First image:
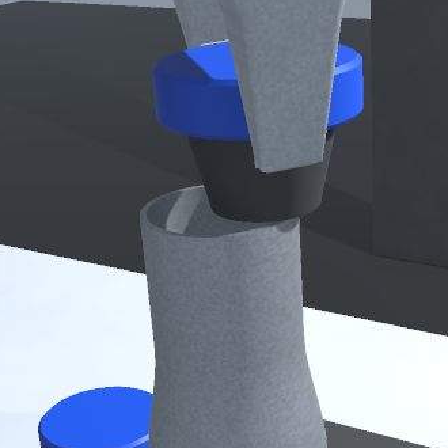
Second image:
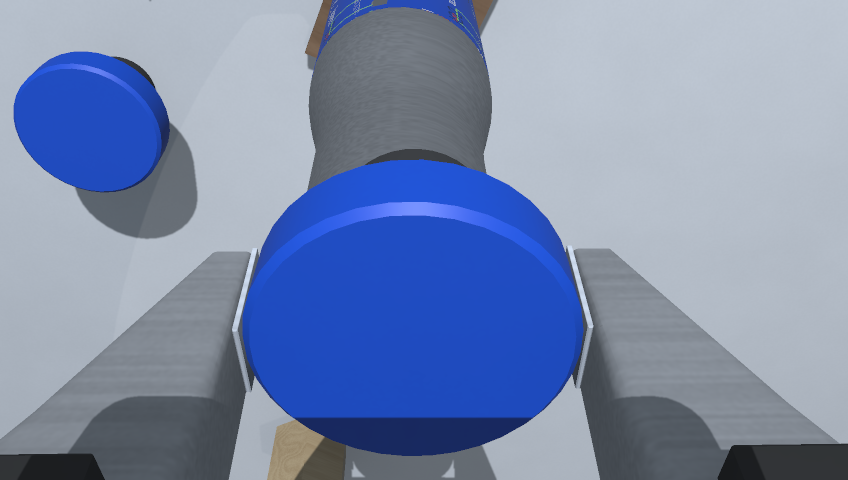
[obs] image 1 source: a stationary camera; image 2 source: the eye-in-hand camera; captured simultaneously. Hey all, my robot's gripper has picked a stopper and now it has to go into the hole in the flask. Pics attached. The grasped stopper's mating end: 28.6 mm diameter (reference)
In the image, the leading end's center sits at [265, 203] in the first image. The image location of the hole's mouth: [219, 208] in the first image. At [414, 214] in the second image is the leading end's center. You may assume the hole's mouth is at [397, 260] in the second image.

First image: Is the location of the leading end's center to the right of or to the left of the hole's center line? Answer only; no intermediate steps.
right
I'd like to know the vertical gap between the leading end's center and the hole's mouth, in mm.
1
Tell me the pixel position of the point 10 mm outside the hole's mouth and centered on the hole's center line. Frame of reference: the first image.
[215, 160]
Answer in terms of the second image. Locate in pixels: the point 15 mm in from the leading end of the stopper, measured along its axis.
[413, 276]
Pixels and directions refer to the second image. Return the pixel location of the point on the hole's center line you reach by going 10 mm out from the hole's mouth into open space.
[397, 301]
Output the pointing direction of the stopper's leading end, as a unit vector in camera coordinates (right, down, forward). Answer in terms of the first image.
[0.04, 0.91, 0.41]
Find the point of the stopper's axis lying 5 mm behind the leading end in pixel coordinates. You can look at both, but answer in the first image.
[264, 179]
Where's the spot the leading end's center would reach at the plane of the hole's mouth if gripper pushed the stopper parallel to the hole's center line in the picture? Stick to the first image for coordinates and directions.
[266, 206]
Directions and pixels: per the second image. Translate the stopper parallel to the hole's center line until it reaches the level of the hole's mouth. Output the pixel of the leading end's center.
[414, 212]
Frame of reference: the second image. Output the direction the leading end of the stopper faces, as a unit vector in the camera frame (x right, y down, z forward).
[0.00, -0.58, 0.82]
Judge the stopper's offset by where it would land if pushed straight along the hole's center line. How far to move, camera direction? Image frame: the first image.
1 mm away from the camera.
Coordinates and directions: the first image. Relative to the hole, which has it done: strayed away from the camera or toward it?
toward
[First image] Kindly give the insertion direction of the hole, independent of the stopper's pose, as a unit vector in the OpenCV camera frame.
[0.04, 0.91, 0.42]
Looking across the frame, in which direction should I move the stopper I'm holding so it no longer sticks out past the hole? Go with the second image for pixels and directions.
To the left.
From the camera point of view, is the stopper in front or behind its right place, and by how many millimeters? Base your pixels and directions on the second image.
In front, 9 mm
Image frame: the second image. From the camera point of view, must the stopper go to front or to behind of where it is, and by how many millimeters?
To behind, 9 mm
